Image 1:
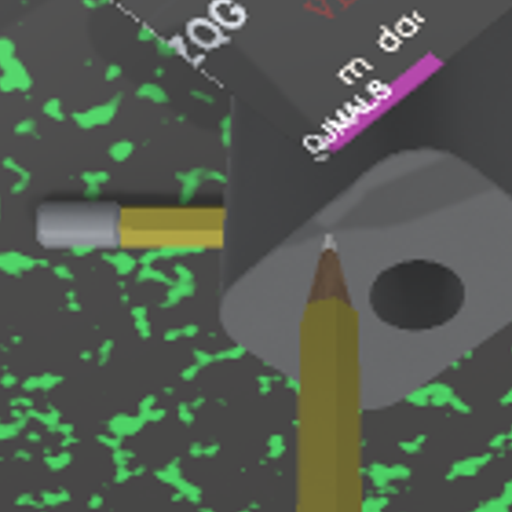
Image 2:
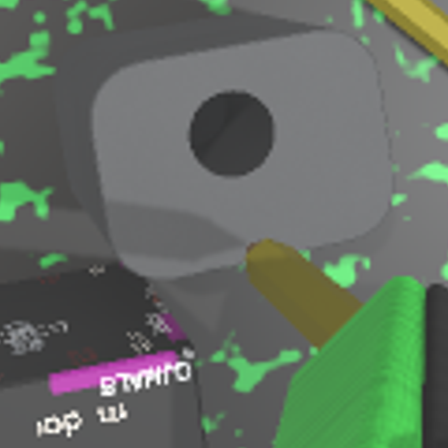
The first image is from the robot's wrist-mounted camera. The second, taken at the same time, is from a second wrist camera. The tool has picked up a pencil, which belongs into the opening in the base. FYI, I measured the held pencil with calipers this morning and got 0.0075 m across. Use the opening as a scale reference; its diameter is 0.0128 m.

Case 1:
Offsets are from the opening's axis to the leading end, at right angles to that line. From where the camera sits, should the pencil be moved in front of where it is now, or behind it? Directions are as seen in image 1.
behind

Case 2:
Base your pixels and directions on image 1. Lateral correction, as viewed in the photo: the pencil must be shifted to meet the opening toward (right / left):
Right

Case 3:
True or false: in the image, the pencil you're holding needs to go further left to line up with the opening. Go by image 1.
False
